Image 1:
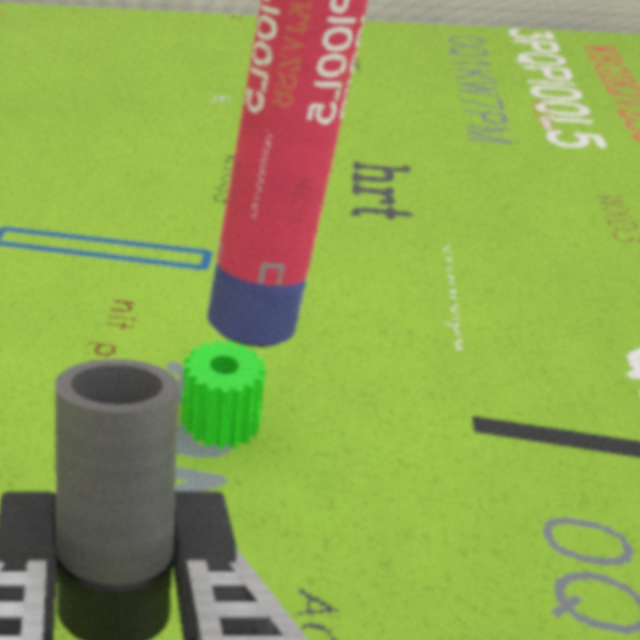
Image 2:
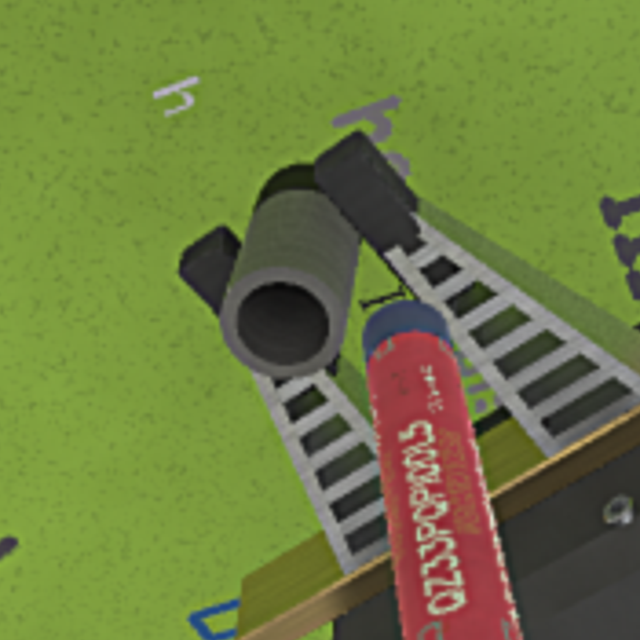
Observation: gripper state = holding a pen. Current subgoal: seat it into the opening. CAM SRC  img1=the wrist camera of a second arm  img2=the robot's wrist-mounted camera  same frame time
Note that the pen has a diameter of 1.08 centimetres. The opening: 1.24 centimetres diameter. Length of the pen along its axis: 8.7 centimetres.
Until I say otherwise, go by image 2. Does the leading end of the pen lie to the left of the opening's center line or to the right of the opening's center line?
Right

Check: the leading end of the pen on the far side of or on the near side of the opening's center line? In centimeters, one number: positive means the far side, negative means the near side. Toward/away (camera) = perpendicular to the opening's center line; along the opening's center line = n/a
-0.7

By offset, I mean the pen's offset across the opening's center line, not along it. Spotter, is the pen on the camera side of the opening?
Yes

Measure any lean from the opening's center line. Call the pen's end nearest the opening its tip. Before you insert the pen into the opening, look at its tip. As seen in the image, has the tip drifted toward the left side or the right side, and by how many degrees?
The left side, 8.6 degrees

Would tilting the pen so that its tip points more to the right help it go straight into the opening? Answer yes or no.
yes
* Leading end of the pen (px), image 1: x=249, y=329
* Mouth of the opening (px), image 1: x=116, y=383
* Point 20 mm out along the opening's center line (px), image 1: x=118, y=239
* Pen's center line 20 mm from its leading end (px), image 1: x=279, y=175
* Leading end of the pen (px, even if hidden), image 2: x=405, y=333
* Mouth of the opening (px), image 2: x=282, y=324
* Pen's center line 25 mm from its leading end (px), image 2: x=426, y=449
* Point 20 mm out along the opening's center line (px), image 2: x=263, y=401
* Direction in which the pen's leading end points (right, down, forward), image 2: [-0.08, -0.52, 0.85]
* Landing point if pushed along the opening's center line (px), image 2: x=409, y=296
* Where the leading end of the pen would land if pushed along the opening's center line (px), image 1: x=244, y=405
